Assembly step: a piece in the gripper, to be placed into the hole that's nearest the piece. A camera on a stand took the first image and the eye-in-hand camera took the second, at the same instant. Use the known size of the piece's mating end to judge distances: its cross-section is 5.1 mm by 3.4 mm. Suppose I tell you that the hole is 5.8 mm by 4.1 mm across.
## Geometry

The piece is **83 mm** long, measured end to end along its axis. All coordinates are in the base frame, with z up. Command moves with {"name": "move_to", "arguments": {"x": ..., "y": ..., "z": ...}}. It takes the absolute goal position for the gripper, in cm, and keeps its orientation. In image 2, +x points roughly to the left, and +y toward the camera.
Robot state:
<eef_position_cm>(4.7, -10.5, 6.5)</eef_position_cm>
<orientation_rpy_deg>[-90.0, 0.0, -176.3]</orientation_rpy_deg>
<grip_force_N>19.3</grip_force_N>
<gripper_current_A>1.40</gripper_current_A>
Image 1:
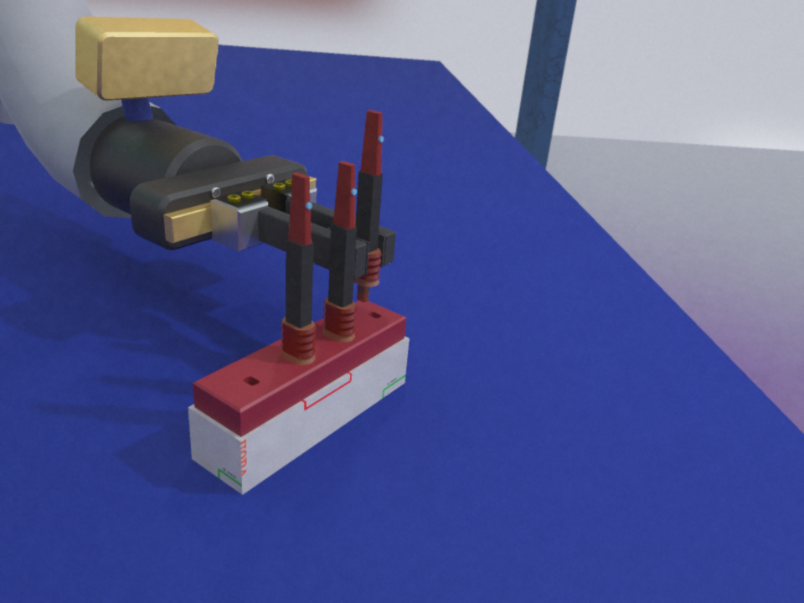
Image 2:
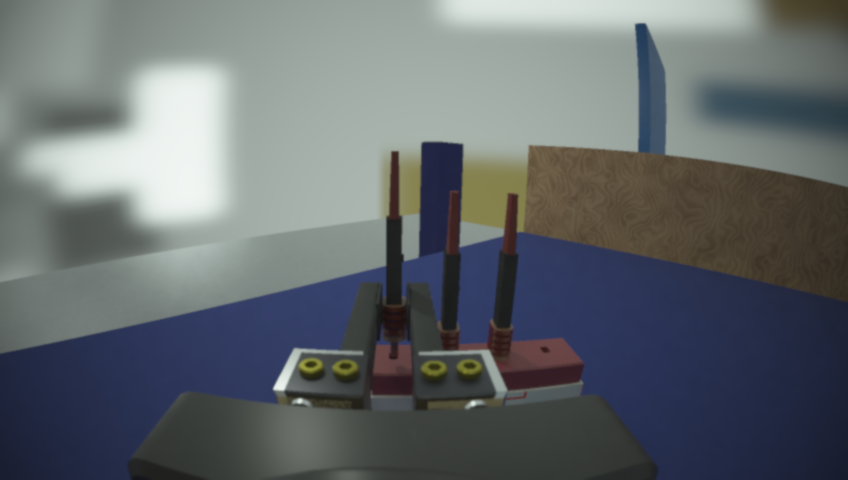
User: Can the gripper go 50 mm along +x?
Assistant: {"name": "move_to", "arguments": {"x": 9.7, "y": -10.5, "z": 6.5}}
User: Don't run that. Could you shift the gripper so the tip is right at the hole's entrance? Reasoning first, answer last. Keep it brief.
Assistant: Now at (4.7, -10.5, 6.5)
Move by (0.1, -0.7, -0.5)
x: 4.7 + 0.1 = 4.8
y: -10.5 - 0.7 = -11.2
z: 6.5 - 0.5 = 6.0
=> {"name": "move_to", "arguments": {"x": 4.8, "y": -11.2, "z": 6.0}}
